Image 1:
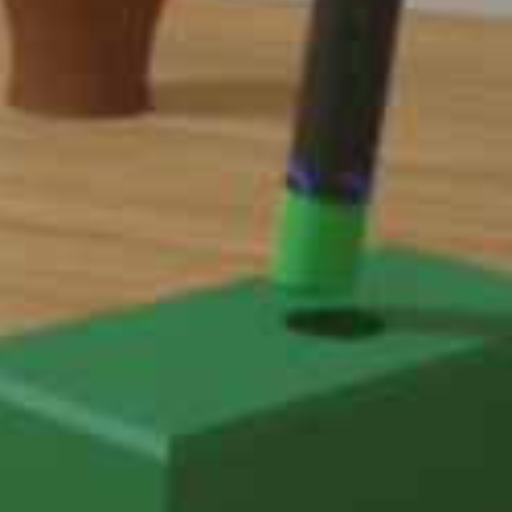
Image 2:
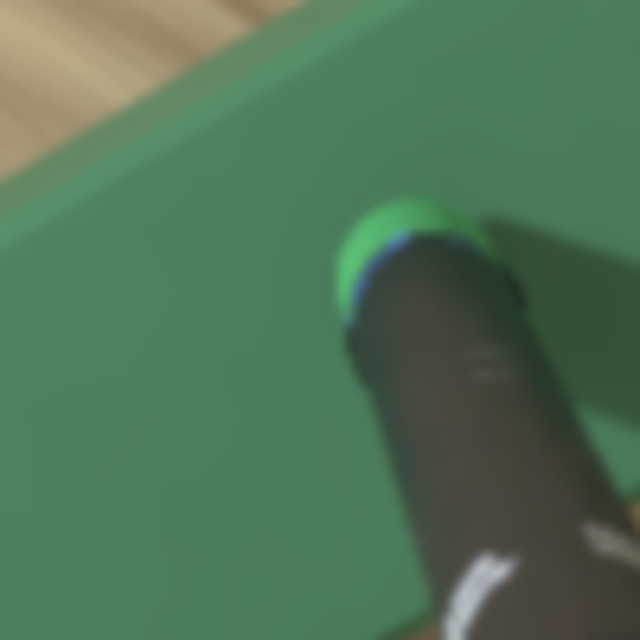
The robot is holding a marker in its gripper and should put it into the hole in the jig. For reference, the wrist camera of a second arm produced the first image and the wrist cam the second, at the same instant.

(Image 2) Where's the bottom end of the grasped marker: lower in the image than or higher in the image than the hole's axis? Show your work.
Leading end at (415, 275), hole at (439, 333)
Gap along the axis ≈ 3.7 mm
Pushed straight in, it lands at (416, 267)
Its miss has a component of 66.0 px toward the top of the picture
Scale that way ≈ 13.05 px/mm
Offset = 66.0 / 13.05 = 5.1 mm
=> Higher
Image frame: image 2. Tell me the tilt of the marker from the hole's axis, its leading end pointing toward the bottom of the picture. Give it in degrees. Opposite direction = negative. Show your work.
Leading end at (415, 275)
50 mm back along its center line: (480, 432)
If it were straight, that would be at (408, 413)
The difference has a component of 20.1 px toward the bottom of the picture
At about 16.12 px/mm, that's 20.1 / 16.12 = 1.2 mm
Its rear end leans asin(1.2 / 50) = 1° that way, so its leading end points toward the top of the picture
=> -1
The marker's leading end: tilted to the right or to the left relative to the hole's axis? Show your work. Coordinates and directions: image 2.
Leading end at (415, 275)
50 mm back along its center line: (480, 432)
If it were straight, that would be at (408, 413)
The difference has a component of 71.6 px to the right
At about 16.3 px/mm, that's 71.6 / 16.3 = 4.4 mm
Its rear end leans asin(4.4 / 50) = 5° that way, so its leading end points to the left
=> Left
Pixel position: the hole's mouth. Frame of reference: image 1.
(335, 323)
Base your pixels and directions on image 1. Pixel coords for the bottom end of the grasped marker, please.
(312, 286)
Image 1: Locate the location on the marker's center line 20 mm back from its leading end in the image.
(335, 141)
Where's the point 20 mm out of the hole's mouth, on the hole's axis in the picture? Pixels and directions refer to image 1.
(344, 175)
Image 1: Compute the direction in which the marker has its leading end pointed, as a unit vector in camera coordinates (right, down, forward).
[-0.14, 0.97, 0.21]
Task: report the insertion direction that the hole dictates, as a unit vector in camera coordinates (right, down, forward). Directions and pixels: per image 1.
[-0.05, 0.97, 0.22]
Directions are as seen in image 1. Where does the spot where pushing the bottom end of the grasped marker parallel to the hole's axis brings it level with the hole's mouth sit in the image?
(310, 312)
